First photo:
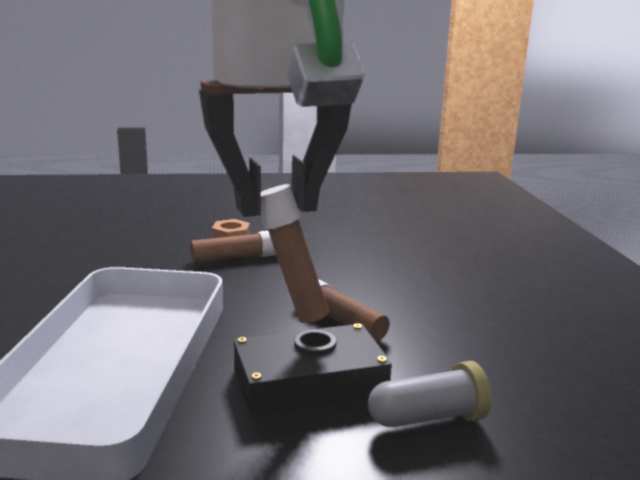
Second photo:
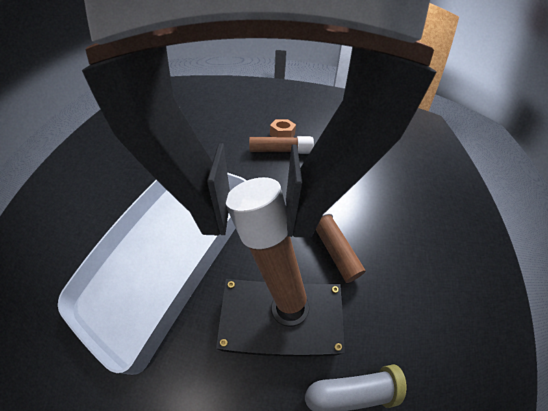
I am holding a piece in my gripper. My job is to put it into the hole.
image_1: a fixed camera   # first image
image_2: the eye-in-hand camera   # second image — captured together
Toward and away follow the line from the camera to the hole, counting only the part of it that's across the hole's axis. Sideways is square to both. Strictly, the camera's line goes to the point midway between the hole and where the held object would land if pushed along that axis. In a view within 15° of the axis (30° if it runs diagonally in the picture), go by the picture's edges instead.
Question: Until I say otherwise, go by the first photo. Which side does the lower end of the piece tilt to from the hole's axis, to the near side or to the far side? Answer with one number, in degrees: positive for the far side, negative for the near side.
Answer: -7

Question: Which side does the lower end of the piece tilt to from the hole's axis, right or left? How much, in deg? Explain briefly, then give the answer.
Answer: Lower end at [314, 316]
50 mm back along its center line: [292, 252]
If it were straight, that would be at [315, 251]
The difference has a component of 23.5 px left
At about 1.42 px/mm, that's 23.5 / 1.42 = 16.5 mm
Its upper end leans asin(16.5 / 50) = 19° that way, so its lower end points right
So: 19° right

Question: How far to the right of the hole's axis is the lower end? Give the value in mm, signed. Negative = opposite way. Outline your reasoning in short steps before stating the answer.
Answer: Lower end at [314, 316], hole at [315, 339]
Gap along the axis ≈ 19.0 mm
Pushed straight in, it lands at [313, 339]
Its miss has a component of 2.0 px left
Scale that way ≈ 1.36 px/mm
Offset = 2.0 / 1.36 = 1.5 mm
So: -1.5
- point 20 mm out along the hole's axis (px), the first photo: [316, 314]
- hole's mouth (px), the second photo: [290, 307]
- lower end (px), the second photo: [291, 299]
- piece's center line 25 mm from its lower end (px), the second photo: [284, 281]
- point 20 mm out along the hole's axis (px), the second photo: [293, 300]
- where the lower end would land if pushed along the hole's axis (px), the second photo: [288, 306]

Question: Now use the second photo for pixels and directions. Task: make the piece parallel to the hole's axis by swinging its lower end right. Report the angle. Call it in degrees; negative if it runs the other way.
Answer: -19

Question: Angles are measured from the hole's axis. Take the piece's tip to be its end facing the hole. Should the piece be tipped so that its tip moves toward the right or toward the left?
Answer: Its tip should move toward the left.
